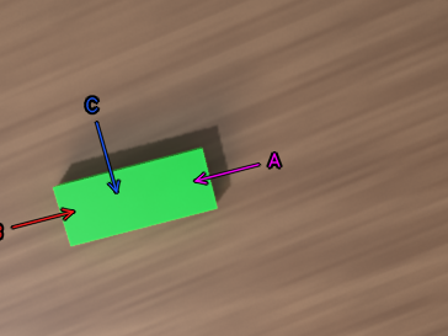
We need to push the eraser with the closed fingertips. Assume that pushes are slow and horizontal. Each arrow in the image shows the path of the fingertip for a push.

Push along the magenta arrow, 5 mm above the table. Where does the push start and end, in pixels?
From (258, 164) to (195, 180)

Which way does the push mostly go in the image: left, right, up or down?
left

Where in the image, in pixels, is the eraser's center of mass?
(136, 196)

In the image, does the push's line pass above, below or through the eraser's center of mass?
Through it

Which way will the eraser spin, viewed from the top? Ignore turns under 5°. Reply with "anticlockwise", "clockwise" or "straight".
straight
